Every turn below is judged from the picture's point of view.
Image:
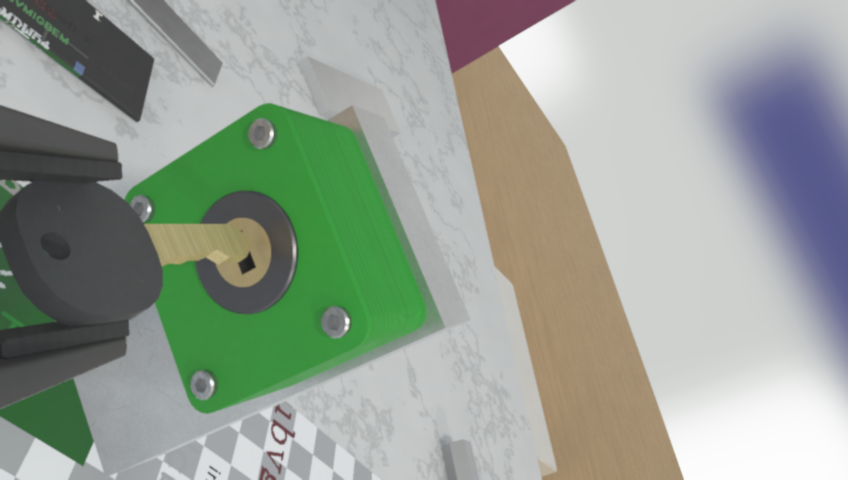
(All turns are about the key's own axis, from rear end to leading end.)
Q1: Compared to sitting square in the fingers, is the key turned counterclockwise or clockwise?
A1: counterclockwise

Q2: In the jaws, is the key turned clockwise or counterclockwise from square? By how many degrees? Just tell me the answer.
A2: 26 degrees counterclockwise
